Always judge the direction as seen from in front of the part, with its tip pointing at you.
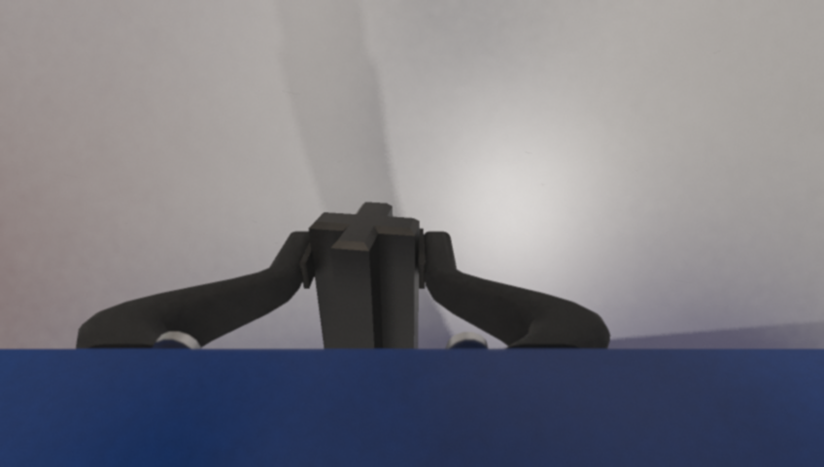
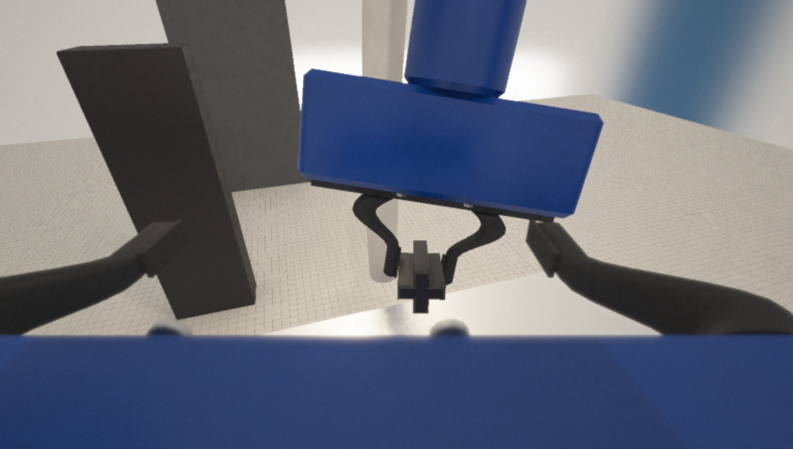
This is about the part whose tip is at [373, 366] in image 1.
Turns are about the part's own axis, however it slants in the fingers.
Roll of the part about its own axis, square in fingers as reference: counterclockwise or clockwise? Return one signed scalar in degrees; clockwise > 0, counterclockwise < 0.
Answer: -8.6
